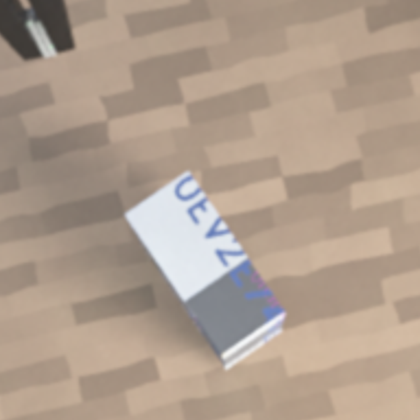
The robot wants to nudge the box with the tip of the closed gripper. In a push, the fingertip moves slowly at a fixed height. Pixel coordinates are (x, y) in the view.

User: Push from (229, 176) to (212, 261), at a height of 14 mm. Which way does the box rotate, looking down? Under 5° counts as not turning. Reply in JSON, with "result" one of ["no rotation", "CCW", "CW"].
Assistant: {"result": "CCW"}
